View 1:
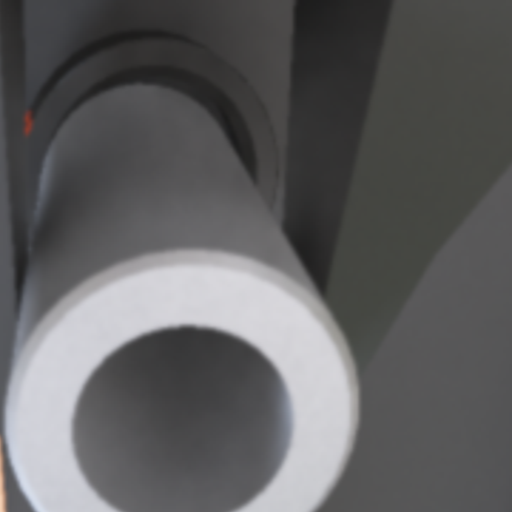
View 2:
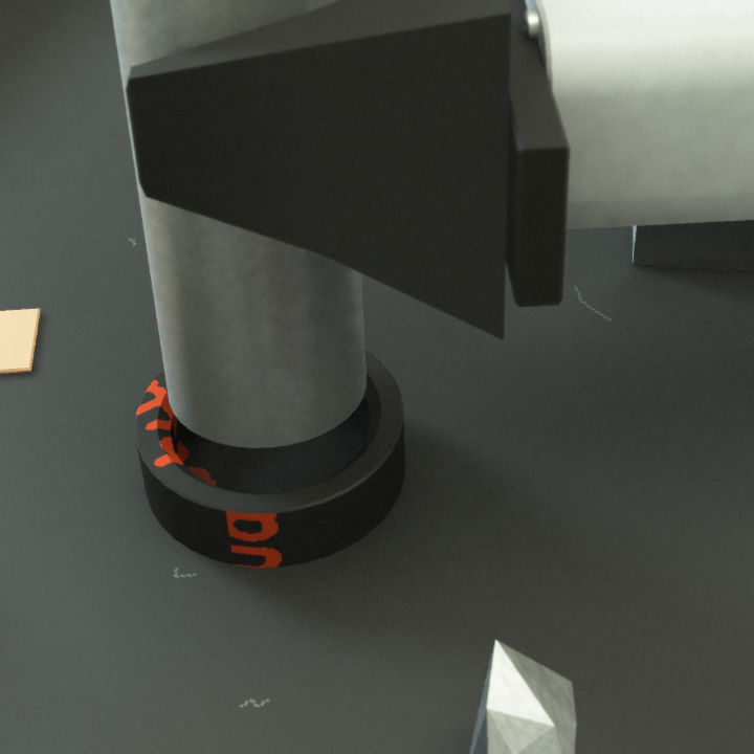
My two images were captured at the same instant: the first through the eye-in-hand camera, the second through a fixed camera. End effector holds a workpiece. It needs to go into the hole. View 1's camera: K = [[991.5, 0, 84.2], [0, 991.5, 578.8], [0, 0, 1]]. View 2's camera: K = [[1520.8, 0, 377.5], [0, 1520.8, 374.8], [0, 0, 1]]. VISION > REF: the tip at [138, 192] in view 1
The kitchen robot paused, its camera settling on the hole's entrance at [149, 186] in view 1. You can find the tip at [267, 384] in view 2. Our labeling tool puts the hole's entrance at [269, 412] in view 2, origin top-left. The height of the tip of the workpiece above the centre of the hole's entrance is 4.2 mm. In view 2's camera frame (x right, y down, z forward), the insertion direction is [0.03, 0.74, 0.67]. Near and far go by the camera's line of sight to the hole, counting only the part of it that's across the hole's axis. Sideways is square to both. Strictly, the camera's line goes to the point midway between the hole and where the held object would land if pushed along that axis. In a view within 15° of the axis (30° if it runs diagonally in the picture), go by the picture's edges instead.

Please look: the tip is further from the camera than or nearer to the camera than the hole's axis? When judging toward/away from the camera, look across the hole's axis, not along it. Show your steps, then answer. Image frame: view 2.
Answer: View 2: tip at [267, 384], hole at [269, 412]
View 1: tip at [138, 192], hole at [149, 186]
Let g be the gap along the axis, d the offset away from view 2's camera, and s the offset to the right in view 2
s ≈ 0.2 mm
In view 2 it looks 4.8 mm out along the axis: 0.73 g + 0.68 d = 4.8
In view 1 it looks -2.2 mm across the axis (right is positive): -0.88 d + 0.47 s = -2.2
Solving: g = 4.1 mm, d = 2.6 mm
Answer: further
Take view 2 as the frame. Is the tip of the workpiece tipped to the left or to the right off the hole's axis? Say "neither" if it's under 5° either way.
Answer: neither
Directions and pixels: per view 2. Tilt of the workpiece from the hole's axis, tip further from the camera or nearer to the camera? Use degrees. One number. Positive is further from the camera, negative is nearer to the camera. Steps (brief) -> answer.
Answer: If it were straight, the workpiece would be seen about 48° from end-on
It's seen about 53° from end-on
Its back end leans 53 - 48 = 5° further from the camera, so its tip points nearer to the camera
Answer: -5
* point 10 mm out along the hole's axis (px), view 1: [158, 200]
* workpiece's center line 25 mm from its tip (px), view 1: [145, 233]
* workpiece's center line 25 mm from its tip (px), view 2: [255, 258]
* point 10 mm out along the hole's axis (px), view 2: [264, 368]
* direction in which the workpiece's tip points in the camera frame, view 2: [0.03, 0.80, 0.60]
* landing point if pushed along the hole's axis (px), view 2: [269, 402]
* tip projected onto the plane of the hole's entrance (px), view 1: [135, 186]
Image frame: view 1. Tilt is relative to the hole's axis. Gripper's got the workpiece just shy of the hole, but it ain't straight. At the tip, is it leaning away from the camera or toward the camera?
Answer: Away
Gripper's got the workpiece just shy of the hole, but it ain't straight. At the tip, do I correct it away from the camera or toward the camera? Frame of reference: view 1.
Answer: Toward
